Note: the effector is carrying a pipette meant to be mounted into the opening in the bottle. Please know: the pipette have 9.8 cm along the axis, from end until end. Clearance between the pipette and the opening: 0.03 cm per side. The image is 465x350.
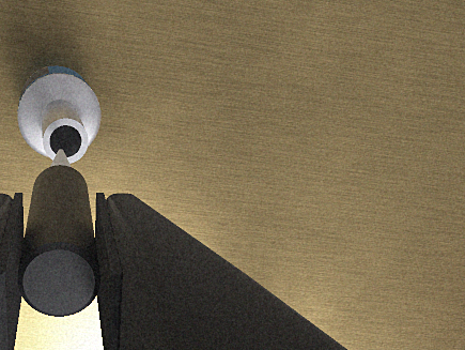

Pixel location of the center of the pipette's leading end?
(60,152)
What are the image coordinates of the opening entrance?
(65,141)
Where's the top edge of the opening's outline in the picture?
(65,125)
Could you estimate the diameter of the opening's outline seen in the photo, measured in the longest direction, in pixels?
32 px
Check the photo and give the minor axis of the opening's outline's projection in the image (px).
32 px
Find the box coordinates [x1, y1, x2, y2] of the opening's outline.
[49, 125, 81, 157]
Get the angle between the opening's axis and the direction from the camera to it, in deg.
12°
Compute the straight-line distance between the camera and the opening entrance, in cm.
18.8 cm
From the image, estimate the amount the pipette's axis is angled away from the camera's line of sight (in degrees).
13°
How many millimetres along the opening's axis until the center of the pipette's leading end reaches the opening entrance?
Hard to tell from nearly end-on: probably 0 to 11 mm. A side view would help.
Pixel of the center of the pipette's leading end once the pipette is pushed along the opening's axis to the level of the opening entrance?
(60,149)
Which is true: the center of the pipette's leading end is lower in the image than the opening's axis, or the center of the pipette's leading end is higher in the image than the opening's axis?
lower
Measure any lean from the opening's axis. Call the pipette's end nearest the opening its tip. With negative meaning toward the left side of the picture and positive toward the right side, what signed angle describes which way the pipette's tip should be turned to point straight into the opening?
-3°
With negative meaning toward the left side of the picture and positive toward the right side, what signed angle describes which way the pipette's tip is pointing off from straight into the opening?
+3°
